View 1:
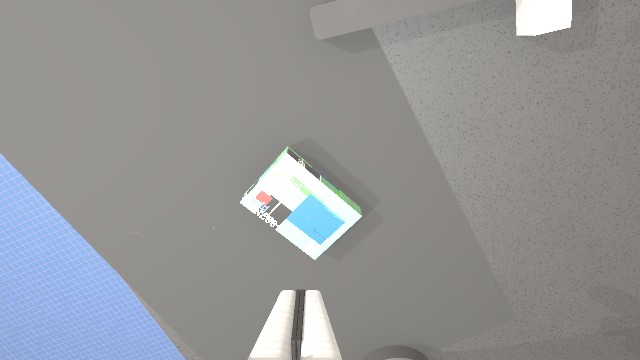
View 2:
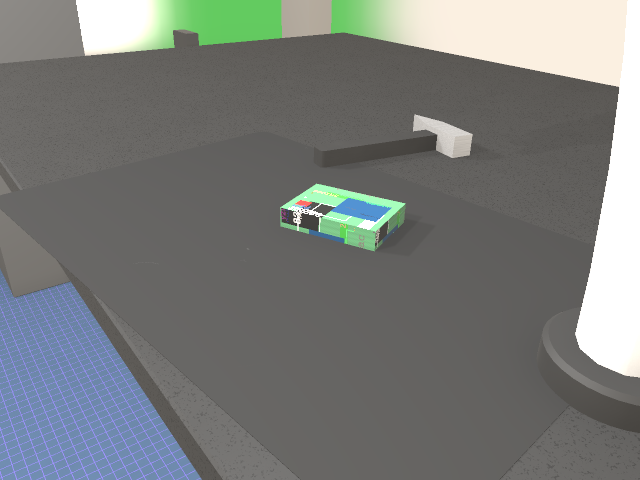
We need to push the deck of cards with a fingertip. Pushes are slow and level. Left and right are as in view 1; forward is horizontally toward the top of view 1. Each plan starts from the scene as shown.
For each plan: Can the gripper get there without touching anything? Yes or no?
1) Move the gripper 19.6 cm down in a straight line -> No
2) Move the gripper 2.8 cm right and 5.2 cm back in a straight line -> Yes
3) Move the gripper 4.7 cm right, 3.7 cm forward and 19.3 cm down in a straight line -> No
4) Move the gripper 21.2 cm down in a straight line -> No
